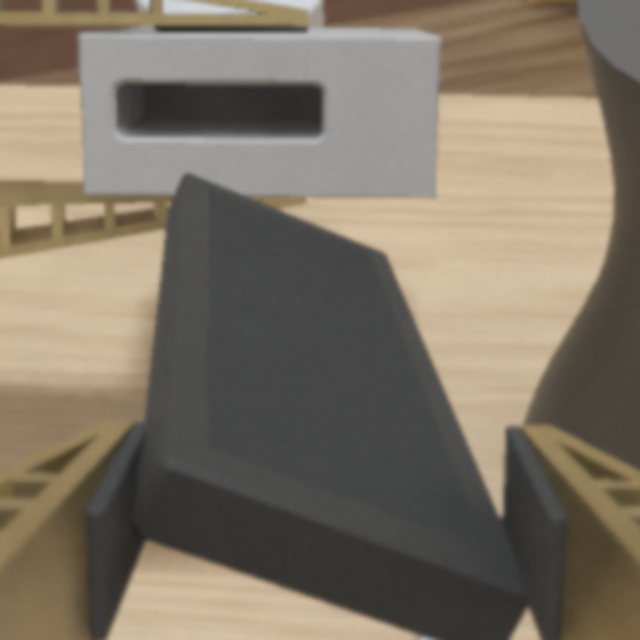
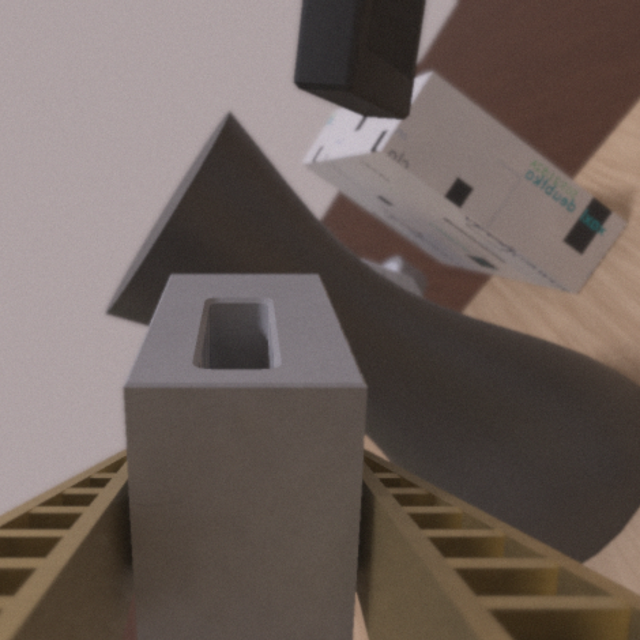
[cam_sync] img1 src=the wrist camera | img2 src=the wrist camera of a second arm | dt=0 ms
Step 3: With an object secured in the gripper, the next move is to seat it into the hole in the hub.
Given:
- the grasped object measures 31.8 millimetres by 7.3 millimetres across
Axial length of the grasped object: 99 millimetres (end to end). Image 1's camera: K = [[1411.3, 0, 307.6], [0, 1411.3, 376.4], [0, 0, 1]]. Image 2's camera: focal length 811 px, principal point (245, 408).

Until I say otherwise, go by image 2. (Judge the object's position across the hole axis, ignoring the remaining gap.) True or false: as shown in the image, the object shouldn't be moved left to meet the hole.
False
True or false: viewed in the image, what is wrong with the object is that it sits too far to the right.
True
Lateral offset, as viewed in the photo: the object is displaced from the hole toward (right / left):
Right
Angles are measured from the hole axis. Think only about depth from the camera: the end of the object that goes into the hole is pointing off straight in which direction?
Toward the camera
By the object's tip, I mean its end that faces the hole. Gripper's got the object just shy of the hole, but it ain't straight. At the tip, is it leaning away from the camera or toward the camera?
Toward
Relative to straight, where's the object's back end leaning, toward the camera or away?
It's leaning away from the camera.
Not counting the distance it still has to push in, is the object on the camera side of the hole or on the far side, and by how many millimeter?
On the far side, 11.3 mm.
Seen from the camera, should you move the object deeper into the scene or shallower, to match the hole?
Shallower
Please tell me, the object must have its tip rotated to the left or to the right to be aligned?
To the right.
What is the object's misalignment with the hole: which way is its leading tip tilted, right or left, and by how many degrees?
Left, 6 degrees
